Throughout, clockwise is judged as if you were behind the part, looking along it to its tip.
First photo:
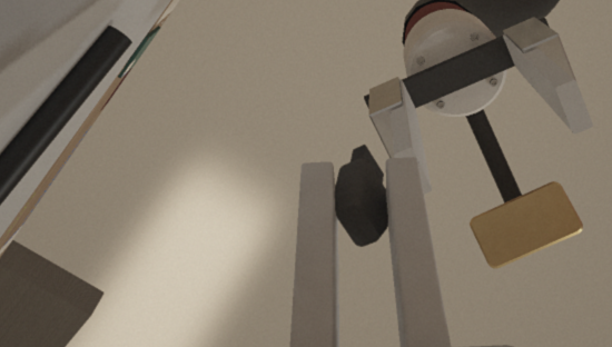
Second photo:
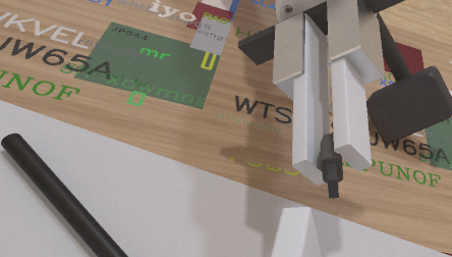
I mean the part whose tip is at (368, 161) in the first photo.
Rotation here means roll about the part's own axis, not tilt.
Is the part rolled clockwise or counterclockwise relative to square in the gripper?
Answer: Counterclockwise
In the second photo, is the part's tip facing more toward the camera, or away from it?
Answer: Toward
